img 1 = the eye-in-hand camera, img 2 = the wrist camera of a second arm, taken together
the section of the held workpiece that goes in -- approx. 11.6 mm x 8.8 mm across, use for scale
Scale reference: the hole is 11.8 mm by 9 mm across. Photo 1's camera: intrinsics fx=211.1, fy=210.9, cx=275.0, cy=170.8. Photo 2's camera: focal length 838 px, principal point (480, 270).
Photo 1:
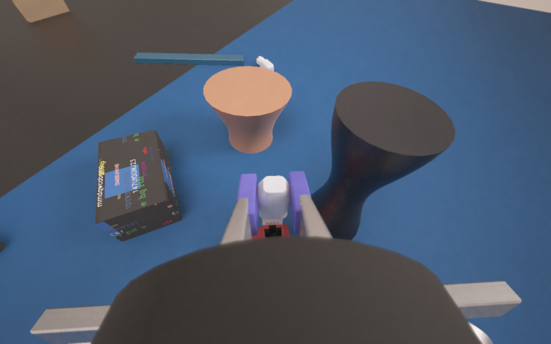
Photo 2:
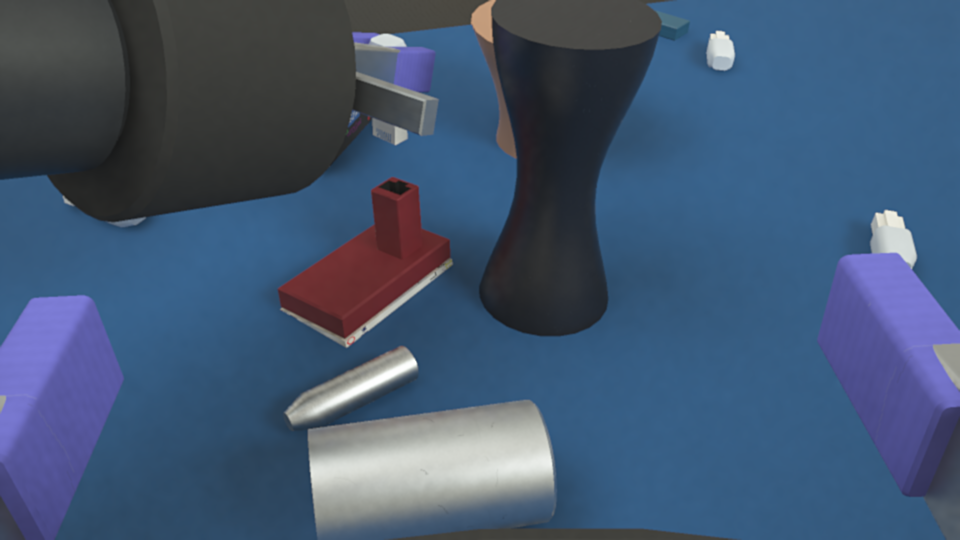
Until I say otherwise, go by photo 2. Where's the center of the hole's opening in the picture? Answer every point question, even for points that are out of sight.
(394, 187)
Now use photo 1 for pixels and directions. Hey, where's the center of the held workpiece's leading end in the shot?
(272, 219)
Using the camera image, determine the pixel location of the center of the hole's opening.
(273, 232)
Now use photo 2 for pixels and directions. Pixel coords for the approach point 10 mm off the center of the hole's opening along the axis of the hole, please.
(392, 165)
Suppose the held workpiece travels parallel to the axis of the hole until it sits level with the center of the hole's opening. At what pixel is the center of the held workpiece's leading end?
(394, 187)
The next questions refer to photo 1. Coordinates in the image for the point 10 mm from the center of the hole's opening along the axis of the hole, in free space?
(272, 227)
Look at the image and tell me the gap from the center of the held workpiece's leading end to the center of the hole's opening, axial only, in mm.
22
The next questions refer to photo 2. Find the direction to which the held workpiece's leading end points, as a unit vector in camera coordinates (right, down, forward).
[-0.04, 0.79, 0.61]
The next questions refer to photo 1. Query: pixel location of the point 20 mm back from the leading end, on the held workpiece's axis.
(273, 203)
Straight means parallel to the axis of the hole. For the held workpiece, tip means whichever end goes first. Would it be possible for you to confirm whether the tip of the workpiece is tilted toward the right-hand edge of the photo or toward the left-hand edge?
It is tilted toward the left-hand edge.
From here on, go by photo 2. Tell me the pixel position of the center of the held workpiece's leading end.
(390, 137)
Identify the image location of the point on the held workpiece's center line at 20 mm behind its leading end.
(388, 88)
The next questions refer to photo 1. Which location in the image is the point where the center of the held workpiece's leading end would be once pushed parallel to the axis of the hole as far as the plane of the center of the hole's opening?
(273, 232)
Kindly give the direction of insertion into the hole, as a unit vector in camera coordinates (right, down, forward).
[0.02, 0.59, 0.80]
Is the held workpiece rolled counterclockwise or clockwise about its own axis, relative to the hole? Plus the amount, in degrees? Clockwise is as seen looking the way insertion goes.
3 degrees clockwise
